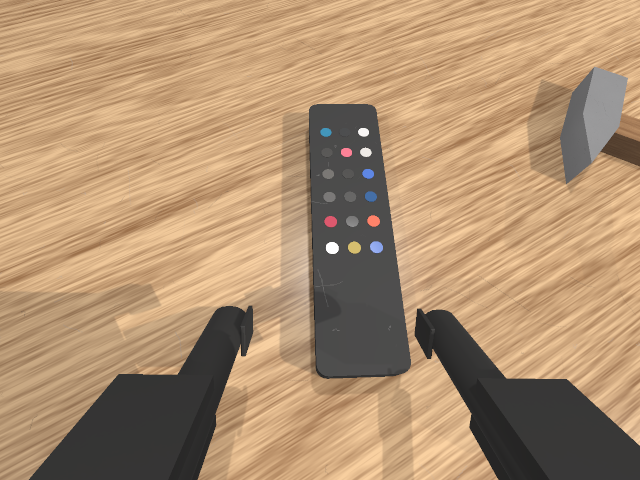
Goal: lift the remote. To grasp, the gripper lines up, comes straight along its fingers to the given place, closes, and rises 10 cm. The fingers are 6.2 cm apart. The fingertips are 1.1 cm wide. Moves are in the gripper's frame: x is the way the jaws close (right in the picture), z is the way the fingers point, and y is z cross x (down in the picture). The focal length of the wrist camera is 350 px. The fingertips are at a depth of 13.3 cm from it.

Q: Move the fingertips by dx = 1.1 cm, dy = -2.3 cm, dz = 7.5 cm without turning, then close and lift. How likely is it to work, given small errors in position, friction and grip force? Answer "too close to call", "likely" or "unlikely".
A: likely
